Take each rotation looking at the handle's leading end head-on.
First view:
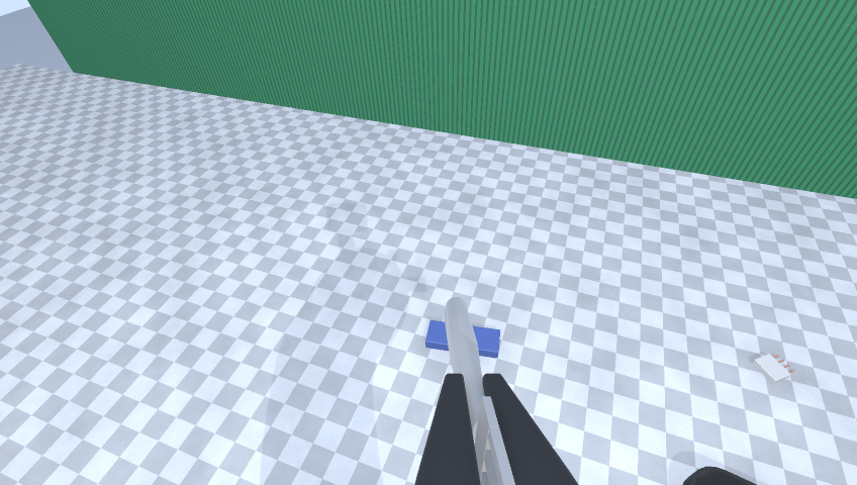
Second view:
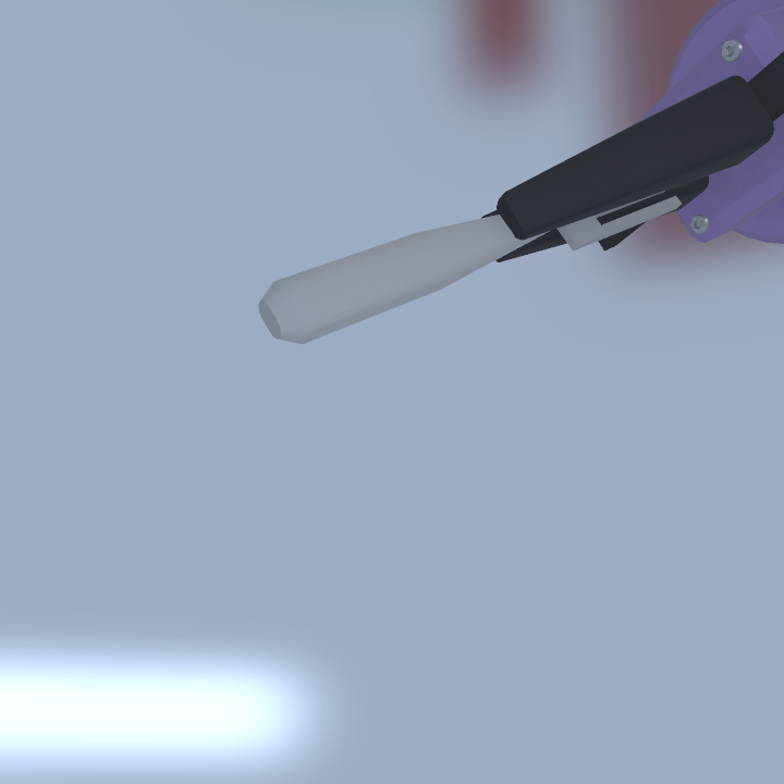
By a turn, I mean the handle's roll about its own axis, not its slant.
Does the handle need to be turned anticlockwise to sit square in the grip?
No
